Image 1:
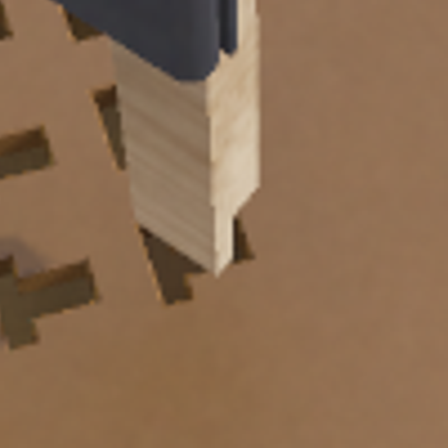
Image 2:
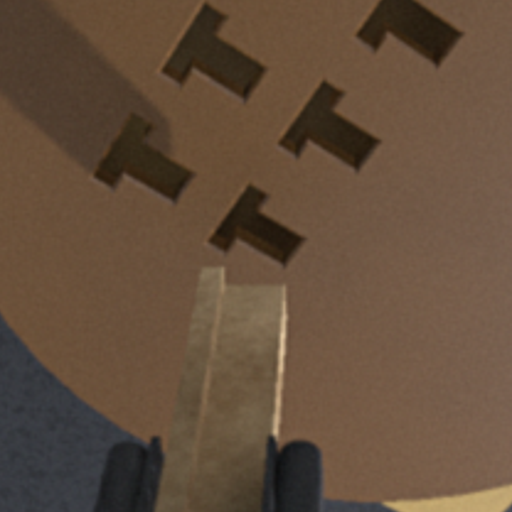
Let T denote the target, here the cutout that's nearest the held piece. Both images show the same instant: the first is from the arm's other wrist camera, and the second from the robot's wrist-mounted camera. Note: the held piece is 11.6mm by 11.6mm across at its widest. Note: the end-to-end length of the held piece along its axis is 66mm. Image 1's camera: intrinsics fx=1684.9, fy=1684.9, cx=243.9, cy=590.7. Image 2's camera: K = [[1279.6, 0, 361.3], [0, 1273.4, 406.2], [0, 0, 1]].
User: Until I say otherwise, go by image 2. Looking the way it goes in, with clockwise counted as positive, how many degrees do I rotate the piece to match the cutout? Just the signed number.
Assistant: +36
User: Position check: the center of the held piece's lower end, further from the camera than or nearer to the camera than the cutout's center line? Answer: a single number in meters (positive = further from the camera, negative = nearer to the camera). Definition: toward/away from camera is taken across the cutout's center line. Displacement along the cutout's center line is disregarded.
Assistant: 0.0030
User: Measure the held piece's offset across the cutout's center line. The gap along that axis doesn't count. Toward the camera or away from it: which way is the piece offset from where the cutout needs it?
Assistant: Away
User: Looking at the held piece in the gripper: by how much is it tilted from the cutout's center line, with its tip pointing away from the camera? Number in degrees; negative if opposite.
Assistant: 1
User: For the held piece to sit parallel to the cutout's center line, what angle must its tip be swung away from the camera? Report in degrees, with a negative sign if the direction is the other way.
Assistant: -1
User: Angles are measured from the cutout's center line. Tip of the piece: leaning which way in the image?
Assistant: Right
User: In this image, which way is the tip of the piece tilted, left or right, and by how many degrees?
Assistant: Right, 2 degrees
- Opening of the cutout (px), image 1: (197, 249)
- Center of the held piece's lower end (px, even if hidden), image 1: (207, 214)
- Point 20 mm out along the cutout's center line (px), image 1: (198, 160)
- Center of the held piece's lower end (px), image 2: (245, 299)
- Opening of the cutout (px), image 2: (260, 234)
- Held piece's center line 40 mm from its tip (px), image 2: (224, 468)
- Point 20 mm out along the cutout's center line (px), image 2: (258, 302)
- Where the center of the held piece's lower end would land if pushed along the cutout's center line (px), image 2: (247, 250)
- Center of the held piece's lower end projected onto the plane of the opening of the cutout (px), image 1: (205, 274)
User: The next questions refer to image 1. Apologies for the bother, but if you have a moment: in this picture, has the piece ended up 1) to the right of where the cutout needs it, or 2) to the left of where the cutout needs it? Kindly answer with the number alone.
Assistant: 1
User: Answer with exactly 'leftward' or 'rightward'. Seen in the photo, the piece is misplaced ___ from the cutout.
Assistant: rightward
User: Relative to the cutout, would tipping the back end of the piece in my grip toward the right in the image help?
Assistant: Yes
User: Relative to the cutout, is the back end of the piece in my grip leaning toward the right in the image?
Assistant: No
